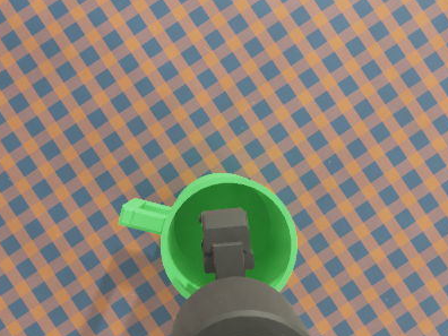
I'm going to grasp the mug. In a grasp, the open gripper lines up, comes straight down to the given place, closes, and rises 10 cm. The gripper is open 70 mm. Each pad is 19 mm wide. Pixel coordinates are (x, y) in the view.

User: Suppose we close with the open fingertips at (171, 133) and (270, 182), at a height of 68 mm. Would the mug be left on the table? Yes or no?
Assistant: Yes
